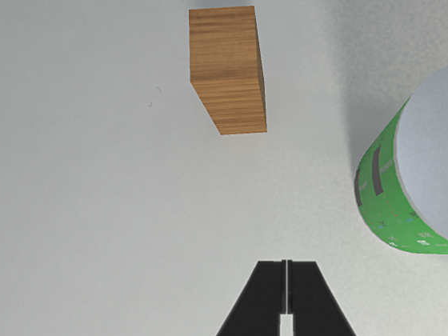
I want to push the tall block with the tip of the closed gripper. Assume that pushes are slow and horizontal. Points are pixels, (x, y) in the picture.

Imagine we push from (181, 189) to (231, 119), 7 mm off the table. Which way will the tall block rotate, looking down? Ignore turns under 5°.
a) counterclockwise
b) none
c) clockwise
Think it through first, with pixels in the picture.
In the picture, it goes mostly up.
The center of mass is at (234, 81). Projected to the push's height, it's at (241, 104).
The push's line passes through the center of mass.
Pushing up, through the center of mass, slides it with almost no turn.
Answer: b
